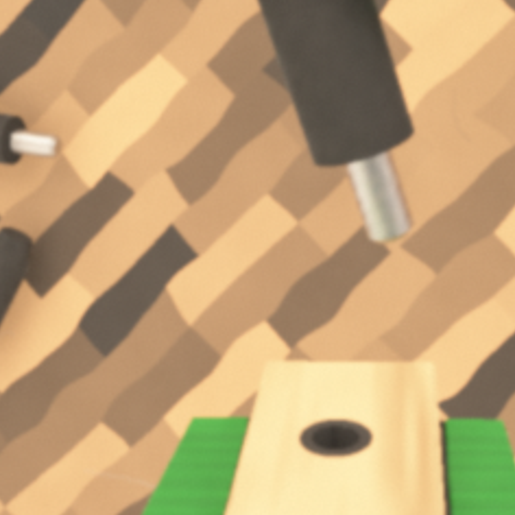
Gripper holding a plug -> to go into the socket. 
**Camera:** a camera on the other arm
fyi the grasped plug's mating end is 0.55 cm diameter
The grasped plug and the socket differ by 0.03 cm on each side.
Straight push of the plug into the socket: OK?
Not yet. Swing the plug's rear end 17° right, pivoting on its tip. Shift the plug 7 mm left and 4 mm farther from the camera. Then guide it straight in.

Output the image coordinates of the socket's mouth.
(336, 437)

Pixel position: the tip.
(393, 235)

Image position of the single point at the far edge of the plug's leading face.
(392, 230)

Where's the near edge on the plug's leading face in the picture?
(393, 241)

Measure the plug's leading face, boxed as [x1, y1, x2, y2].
[377, 228, 409, 243]

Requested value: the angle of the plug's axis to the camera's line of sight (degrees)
70°

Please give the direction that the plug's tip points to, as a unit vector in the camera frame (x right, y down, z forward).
[0.29, 0.89, 0.34]

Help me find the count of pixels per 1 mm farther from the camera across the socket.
4.2

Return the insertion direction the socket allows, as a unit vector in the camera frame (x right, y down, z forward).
[0.00, 0.94, 0.35]

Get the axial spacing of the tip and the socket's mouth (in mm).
28 mm

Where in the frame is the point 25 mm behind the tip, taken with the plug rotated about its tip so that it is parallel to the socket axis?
(394, 11)

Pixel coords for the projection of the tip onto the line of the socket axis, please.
(332, 224)

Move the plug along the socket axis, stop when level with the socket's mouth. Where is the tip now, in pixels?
(392, 454)
